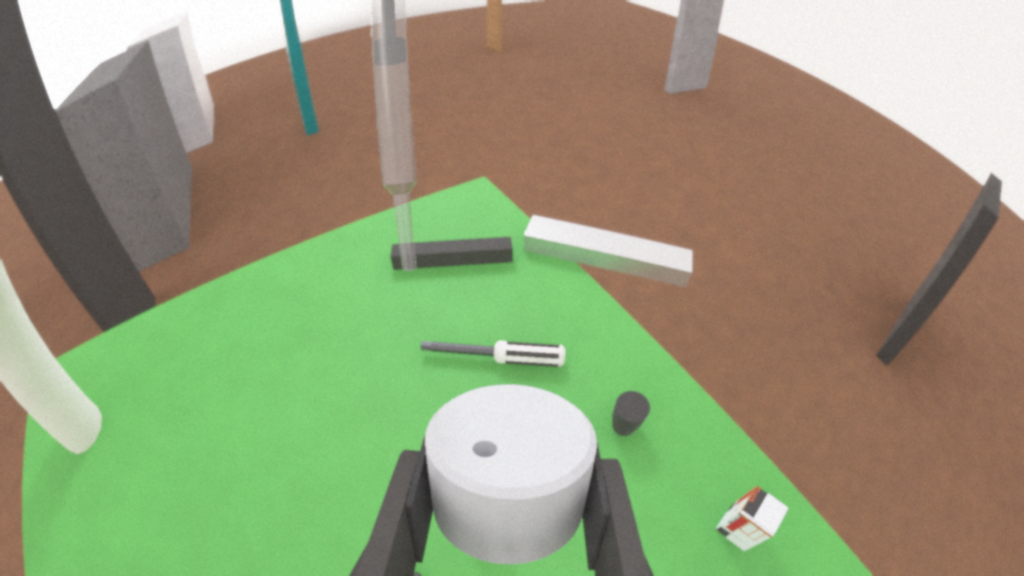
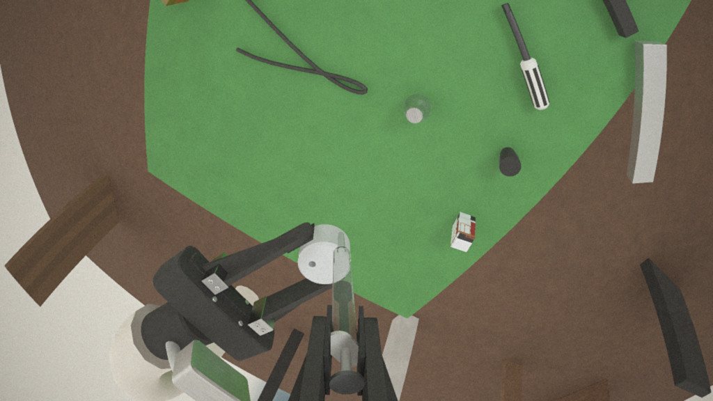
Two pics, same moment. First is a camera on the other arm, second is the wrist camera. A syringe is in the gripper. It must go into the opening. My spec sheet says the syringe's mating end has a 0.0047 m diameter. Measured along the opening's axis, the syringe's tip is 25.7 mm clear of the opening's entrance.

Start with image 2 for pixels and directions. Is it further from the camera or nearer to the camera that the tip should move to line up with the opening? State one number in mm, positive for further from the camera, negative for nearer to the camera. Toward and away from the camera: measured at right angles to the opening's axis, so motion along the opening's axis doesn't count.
+43.2

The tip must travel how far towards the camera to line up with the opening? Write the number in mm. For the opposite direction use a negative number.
-43.2

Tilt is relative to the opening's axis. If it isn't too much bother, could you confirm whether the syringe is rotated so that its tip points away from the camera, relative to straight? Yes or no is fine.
Yes

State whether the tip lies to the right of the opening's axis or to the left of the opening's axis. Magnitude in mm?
17.8 mm right

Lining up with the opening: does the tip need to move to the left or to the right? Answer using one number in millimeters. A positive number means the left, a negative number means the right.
+17.8

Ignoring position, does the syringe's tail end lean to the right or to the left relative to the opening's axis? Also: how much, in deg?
0.2 degrees left

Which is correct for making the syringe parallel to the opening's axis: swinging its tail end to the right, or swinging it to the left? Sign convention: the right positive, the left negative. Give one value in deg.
+0.2
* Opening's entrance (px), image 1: (484, 448)
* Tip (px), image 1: (409, 269)
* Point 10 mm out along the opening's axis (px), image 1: (484, 413)
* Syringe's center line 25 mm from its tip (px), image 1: (399, 177)
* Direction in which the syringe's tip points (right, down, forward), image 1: [0.06, 0.94, 0.33]
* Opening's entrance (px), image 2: (312, 264)
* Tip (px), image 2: (340, 234)
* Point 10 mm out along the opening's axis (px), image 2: (311, 272)
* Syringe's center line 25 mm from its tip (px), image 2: (341, 254)
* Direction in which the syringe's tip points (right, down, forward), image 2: [-0.06, -0.33, 0.94]
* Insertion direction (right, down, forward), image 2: [-0.05, -0.43, 0.90]
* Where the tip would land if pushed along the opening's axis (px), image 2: (340, 214)
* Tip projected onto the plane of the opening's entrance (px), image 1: (414, 350)

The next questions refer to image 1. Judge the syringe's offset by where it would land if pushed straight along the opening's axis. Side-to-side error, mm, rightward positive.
-16.3 mm
